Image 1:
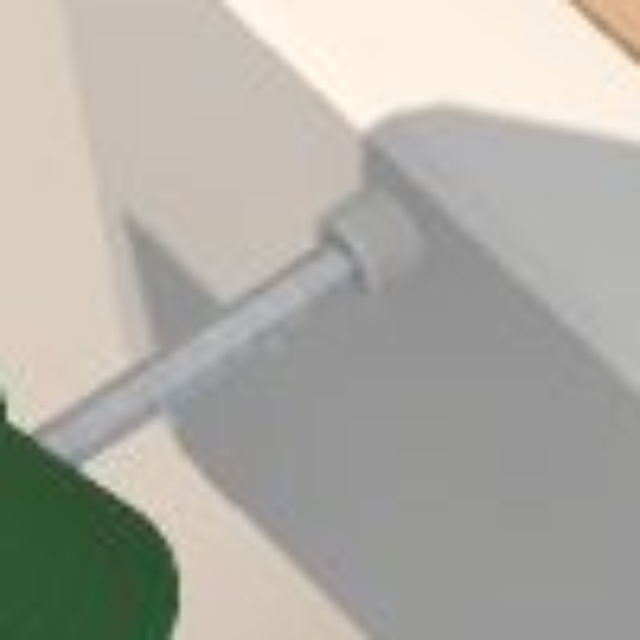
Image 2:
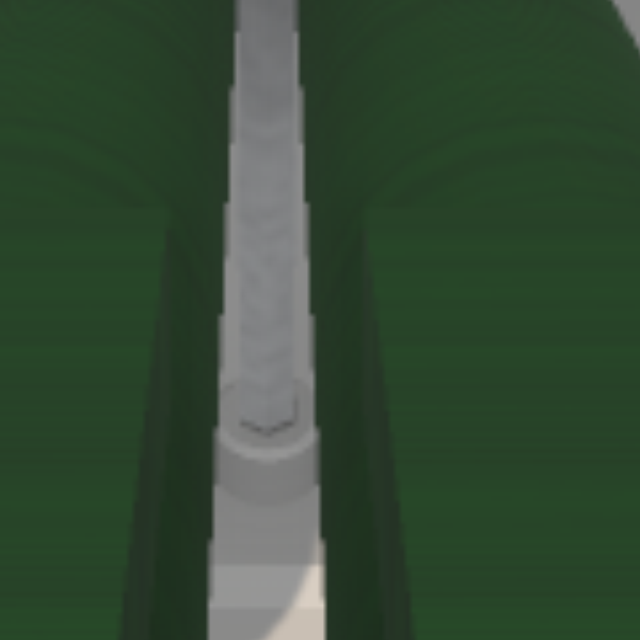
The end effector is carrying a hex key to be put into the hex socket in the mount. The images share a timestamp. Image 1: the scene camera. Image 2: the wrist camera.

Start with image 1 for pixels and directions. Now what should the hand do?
It's lined up and straight, so push it straight in.
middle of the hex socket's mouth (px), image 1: [343, 260]
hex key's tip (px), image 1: [341, 262]
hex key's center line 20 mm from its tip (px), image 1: [69, 440]
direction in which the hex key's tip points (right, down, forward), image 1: [0.74, -0.53, 0.41]
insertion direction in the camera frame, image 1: [0.74, -0.53, 0.41]
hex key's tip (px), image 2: [266, 408]
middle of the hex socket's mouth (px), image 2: [267, 410]
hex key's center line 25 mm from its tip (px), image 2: [266, 52]
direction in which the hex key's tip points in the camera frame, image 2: [0.00, 0.85, 0.53]
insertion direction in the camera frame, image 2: [0.00, 0.85, 0.53]
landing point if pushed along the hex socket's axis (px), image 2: [266, 410]
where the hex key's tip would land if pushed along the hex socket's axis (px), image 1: [343, 261]
